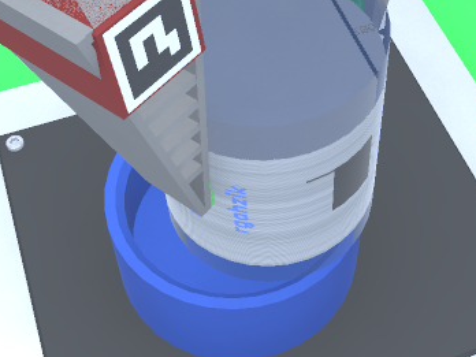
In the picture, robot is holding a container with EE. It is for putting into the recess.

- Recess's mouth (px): (235,187)
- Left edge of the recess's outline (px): (123,191)
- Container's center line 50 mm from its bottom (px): (264,58)
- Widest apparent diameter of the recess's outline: 223 px
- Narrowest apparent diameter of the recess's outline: 189 px
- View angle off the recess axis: 32.3°
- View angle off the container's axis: 33.0°
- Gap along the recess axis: 2.6 mm
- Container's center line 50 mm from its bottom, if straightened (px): (270,62)
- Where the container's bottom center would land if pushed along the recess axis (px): (270,199)
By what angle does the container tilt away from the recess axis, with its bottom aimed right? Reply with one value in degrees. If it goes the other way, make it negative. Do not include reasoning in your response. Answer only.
+1.4
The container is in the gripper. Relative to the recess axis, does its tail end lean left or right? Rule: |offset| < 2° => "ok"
ok
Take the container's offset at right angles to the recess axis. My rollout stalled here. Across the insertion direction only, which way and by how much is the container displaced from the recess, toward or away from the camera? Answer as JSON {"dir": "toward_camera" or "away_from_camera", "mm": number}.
{"dir": "toward_camera", "mm": 3.6}
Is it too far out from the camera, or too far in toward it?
Too far in toward the camera, 3.6 mm.
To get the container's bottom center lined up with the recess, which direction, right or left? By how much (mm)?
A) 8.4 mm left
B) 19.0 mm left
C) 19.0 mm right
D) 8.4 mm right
A
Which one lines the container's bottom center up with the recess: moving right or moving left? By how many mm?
Left, 8.4 mm
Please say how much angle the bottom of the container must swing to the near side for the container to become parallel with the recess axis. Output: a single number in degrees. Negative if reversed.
-1.1
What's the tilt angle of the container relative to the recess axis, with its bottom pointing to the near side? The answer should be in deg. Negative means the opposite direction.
+1.1
